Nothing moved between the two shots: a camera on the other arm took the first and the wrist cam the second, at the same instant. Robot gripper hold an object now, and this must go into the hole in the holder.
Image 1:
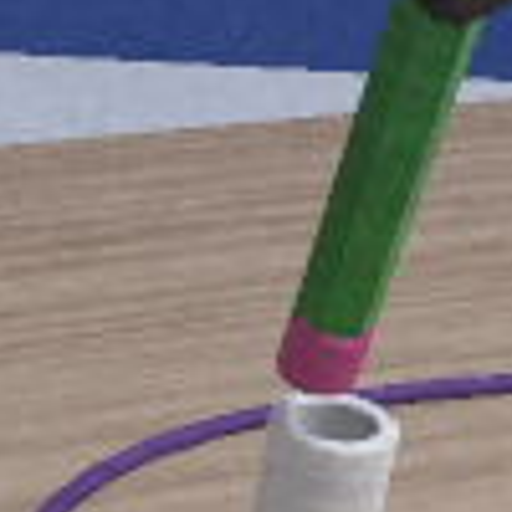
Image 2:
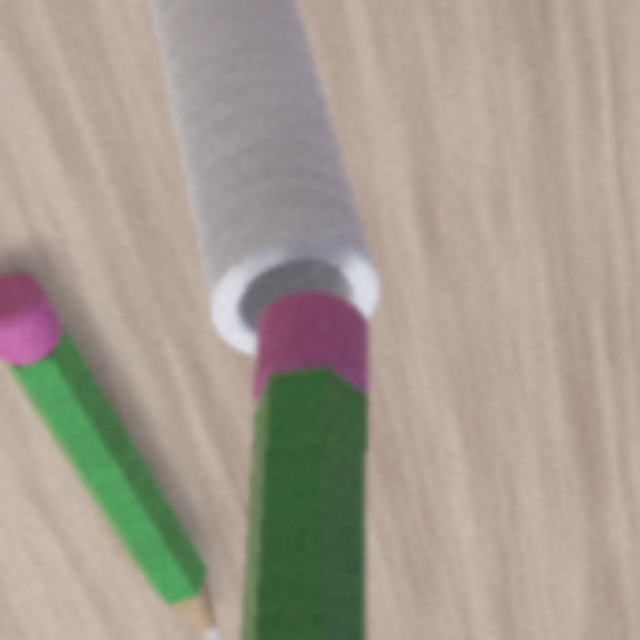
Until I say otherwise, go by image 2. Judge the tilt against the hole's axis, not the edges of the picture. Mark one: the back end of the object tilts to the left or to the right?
left
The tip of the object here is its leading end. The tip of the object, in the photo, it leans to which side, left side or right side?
right
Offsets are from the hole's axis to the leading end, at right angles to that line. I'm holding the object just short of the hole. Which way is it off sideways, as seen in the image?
Right.
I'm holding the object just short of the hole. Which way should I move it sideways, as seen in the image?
Left.
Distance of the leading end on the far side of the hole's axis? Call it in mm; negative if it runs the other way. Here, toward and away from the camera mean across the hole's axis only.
-3.5
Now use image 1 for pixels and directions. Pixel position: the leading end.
(314, 376)
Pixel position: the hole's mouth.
(334, 419)
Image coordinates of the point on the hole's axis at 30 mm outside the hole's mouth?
(379, 195)
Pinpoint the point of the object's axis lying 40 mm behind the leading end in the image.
(408, 95)
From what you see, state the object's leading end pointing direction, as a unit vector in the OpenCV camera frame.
[-0.13, 0.72, 0.68]
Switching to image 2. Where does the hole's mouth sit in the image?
(296, 303)
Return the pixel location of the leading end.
(313, 321)
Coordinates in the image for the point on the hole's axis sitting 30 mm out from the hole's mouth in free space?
(359, 558)
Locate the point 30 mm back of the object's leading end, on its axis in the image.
(303, 599)
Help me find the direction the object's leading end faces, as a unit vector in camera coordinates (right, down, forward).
[0.00, -0.73, 0.68]
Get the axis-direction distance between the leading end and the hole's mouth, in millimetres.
5.9 mm
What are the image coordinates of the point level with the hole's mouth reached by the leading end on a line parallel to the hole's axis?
(302, 276)
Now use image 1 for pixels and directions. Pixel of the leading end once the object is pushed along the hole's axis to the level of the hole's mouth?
(306, 418)
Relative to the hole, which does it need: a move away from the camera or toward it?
away
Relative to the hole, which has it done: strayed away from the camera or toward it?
toward
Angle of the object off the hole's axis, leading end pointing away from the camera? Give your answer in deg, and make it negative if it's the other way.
10.2
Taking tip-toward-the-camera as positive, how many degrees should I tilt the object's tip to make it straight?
10.2 degrees
